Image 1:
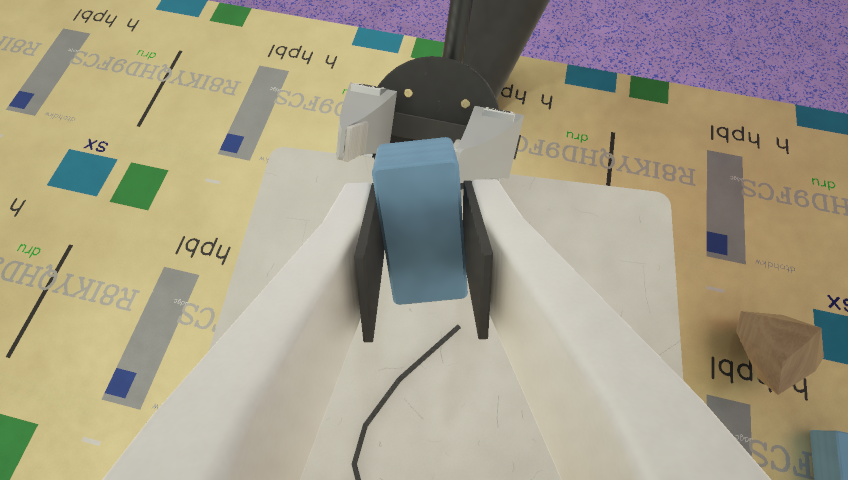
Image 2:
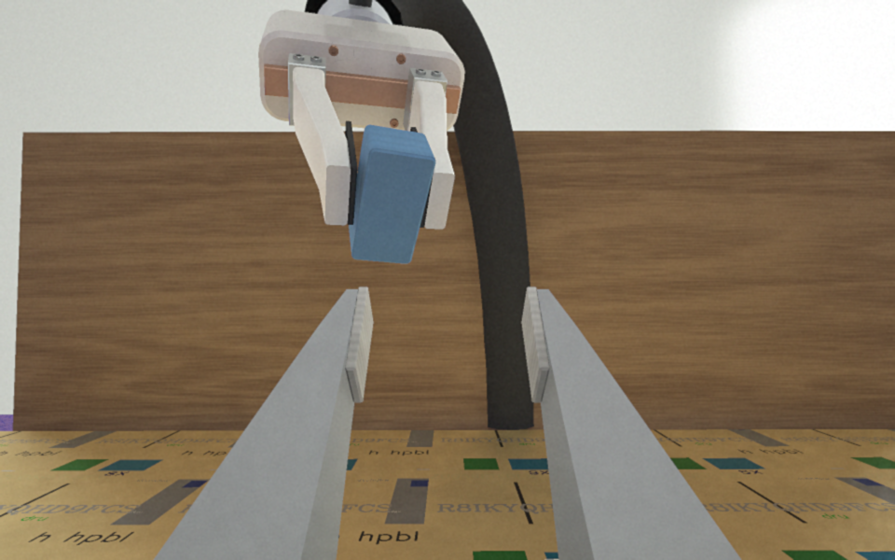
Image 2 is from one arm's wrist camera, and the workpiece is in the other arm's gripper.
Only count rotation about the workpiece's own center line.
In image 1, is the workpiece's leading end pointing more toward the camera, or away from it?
Away

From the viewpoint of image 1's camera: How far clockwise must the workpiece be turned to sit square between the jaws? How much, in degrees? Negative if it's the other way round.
5

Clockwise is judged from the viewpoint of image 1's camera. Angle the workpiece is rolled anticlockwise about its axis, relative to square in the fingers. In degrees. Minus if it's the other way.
5

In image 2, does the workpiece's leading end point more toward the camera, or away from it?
Toward

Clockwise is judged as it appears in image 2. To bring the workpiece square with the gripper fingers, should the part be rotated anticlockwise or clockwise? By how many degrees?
5° anticlockwise
